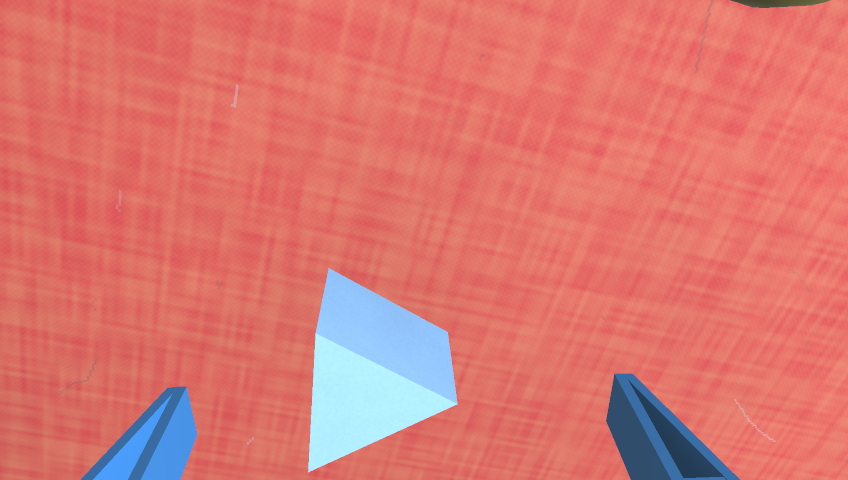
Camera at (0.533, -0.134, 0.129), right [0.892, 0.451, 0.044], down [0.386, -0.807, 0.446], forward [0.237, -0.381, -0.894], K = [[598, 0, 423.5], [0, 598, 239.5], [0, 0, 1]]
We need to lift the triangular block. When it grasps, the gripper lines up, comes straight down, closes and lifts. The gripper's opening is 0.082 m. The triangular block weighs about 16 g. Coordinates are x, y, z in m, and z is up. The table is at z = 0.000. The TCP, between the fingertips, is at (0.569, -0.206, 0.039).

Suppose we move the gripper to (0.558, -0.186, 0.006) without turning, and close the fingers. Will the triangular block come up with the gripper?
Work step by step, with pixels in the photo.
Open fingertips: (212, 227) and (573, 220)
Their height above the table: 0.006 m
Way in: clear.
Between the pads: nothing. They close 0.008 m to the side of it.
Answer: No.
